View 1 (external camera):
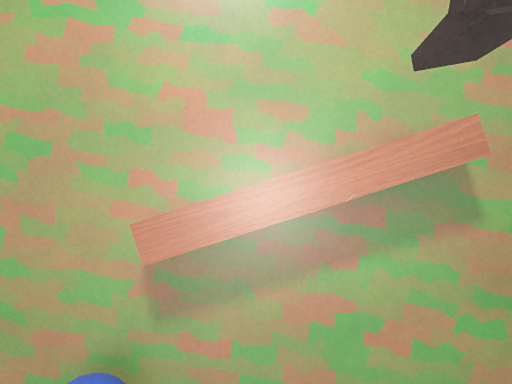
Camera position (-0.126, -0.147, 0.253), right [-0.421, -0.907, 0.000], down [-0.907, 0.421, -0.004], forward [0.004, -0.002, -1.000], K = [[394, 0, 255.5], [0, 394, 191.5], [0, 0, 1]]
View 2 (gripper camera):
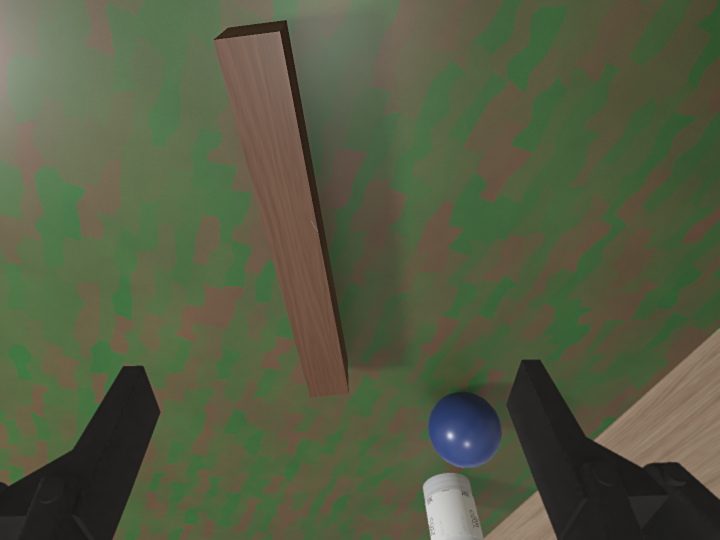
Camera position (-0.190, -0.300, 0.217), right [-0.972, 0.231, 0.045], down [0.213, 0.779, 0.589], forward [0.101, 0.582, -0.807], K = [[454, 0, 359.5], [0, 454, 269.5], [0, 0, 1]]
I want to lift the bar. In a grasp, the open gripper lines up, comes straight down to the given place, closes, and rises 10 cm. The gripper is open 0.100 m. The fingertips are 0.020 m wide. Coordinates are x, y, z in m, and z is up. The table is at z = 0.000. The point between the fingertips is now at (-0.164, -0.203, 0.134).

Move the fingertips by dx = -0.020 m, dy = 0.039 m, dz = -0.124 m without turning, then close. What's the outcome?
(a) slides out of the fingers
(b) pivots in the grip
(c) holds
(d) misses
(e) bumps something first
e

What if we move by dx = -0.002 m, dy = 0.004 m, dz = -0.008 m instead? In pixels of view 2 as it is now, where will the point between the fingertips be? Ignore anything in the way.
(347, 374)

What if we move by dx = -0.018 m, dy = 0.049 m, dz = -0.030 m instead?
(414, 397)
